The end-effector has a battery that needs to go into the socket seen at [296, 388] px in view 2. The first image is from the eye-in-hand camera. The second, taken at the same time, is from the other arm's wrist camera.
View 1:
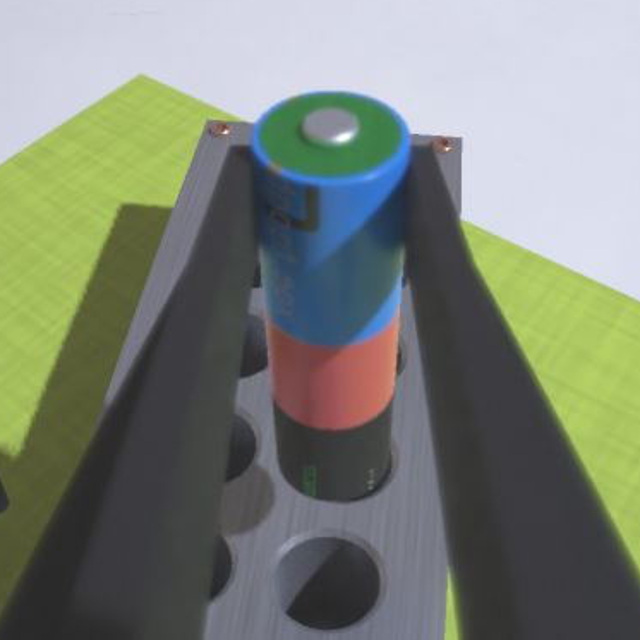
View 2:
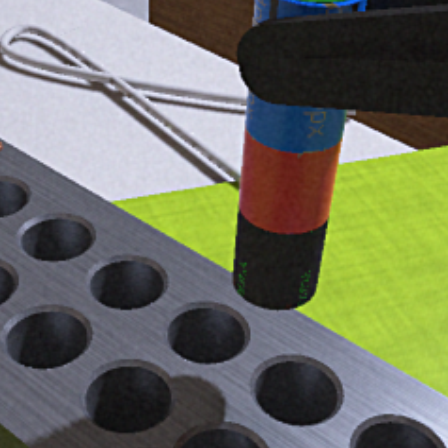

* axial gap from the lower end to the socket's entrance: 27 mm
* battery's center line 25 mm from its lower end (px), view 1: (332, 358)
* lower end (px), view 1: (333, 455)
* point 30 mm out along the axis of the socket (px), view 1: (326, 496)
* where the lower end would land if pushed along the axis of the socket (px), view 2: (262, 367)
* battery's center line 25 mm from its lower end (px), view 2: (286, 185)
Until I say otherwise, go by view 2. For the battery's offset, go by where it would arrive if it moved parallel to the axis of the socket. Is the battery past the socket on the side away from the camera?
Yes
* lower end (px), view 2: (274, 282)
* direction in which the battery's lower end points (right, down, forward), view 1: [0.01, 0.78, 0.63]
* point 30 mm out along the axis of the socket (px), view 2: (314, 291)
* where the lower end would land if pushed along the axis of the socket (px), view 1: (332, 533)
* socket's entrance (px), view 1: (326, 579)
